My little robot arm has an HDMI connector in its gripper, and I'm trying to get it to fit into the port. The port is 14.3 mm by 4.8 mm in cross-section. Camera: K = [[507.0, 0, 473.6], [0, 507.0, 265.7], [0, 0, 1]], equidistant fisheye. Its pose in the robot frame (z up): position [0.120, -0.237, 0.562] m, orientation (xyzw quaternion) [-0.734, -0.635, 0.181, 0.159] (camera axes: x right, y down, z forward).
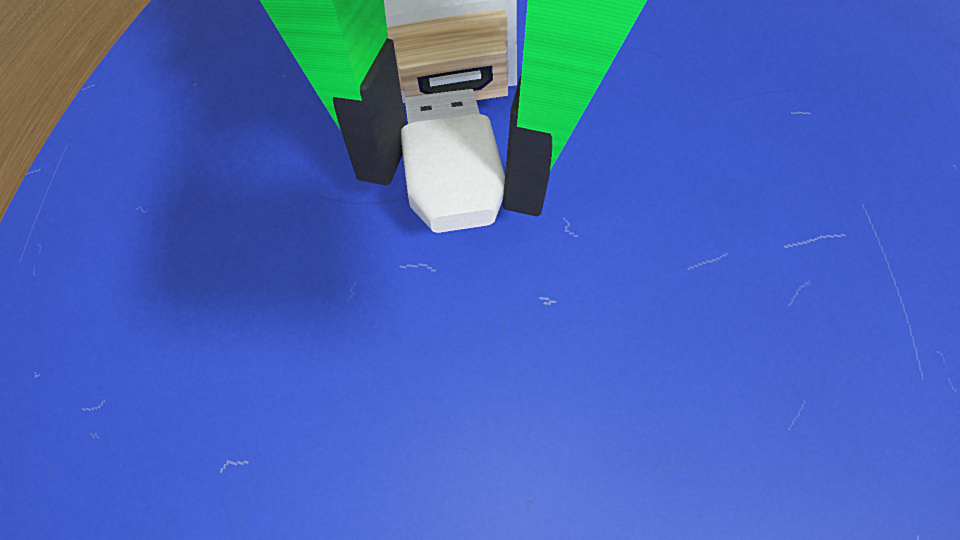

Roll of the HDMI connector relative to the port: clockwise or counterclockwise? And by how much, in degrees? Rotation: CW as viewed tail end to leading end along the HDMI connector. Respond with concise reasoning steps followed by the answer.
Across its leading end, its midline runs from [405, 104] to [472, 95]
Matched to the port, that would run from [405, 106] to [472, 94]
So it's rolled about 4° clockwise
So: 4 degrees clockwise
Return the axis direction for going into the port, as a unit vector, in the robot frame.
[-1.00, -0.03, 0.00]
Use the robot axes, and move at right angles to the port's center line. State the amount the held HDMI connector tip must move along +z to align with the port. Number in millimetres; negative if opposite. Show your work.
Move right ≈ 4.2 mm, along [-0.03, 1.00, 0.03]
Move farther from the camera ≈ 1.4 mm, along [0.00, 0.03, -1.00]
z: 4.2 × 0.03 + 1.4 × -1.0 = -1.3 mm
So: -1.3
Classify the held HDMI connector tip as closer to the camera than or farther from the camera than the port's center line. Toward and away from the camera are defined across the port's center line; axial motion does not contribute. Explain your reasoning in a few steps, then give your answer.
Leading end at [439, 100], port at [456, 82]
Gap along the axis ≈ 6.1 mm
Pushed straight in, it lands at [436, 81]
Its miss has a component of 4.7 px closer to the camera
Scale that way ≈ 3.43 px/mm
Offset = 4.7 / 3.43 = 1.4 mm
So: Closer
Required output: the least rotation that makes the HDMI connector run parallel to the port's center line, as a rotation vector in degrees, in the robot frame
[0, 0, -1]
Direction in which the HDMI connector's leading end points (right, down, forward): [-0.17, -0.87, 0.46]
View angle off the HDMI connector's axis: 43 degrees
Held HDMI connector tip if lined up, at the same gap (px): [460, 101]
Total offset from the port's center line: 4.4 mm
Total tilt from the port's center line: 1 degree
